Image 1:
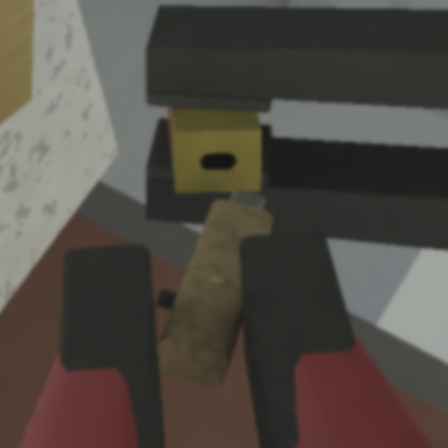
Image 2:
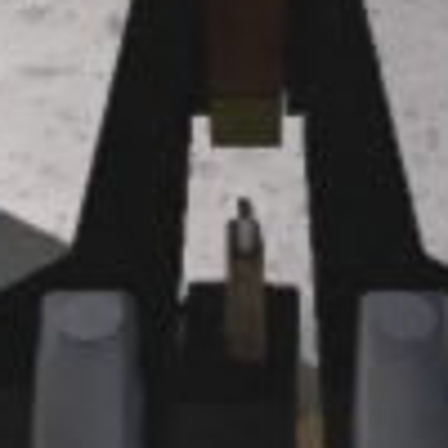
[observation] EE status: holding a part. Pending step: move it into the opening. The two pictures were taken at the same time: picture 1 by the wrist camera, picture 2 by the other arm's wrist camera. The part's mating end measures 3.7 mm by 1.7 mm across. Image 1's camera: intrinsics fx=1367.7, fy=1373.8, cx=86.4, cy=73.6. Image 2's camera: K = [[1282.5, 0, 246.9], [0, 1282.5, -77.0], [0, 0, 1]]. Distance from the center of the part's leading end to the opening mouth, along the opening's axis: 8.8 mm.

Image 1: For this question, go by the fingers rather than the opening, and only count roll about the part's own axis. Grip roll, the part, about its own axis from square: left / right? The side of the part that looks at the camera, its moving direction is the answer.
Right

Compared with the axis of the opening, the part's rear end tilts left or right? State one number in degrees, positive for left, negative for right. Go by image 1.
15.4

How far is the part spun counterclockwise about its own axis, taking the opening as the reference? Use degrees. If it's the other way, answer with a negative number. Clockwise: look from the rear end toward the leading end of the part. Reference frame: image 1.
-8.5

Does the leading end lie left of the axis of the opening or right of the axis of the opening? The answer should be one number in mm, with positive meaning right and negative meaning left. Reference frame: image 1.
2.7

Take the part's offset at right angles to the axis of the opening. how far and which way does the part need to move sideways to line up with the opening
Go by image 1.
2.7 mm left

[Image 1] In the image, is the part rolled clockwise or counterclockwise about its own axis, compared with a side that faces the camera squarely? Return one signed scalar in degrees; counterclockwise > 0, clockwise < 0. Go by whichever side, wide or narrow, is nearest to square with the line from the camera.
7.2
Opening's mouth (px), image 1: (218,161)
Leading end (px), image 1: (248,197)
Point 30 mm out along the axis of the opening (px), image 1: (242,307)
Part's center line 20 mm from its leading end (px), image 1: (214,296)
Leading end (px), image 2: (245,207)
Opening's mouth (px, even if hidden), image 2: (247,127)
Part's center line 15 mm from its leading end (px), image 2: (245,296)
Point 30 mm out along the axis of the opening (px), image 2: (246,351)
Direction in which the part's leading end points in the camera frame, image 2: [0.00, -0.84, -0.54]
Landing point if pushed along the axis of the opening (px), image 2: (245,138)
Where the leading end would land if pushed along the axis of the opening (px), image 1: (241,160)

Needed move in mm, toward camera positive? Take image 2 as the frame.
-2.7 mm
